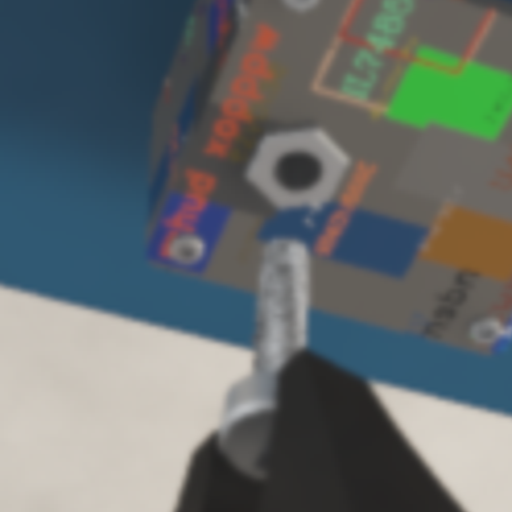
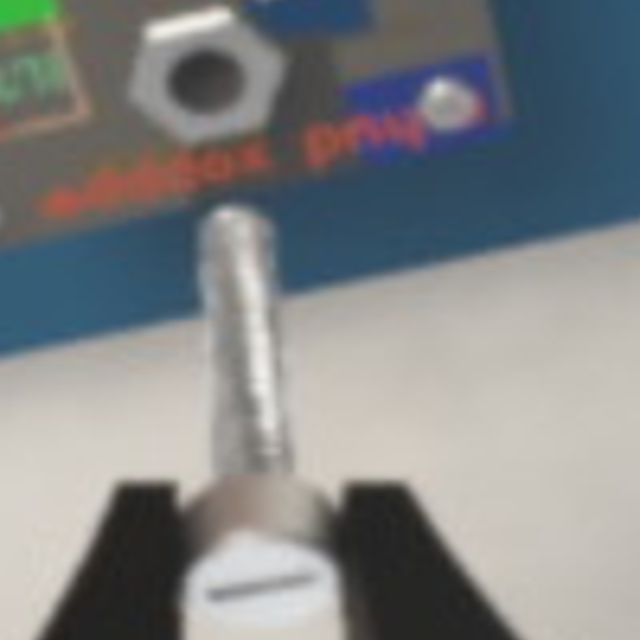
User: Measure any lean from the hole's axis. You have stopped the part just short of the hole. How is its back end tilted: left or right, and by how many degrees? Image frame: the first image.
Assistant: Left, 6°

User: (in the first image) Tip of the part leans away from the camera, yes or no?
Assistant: Yes

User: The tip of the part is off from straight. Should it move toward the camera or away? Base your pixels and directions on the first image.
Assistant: toward

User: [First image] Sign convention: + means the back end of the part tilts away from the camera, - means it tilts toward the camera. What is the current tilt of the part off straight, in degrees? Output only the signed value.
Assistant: -5

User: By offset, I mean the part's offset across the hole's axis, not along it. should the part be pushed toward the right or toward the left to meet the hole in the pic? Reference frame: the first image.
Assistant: toward the right
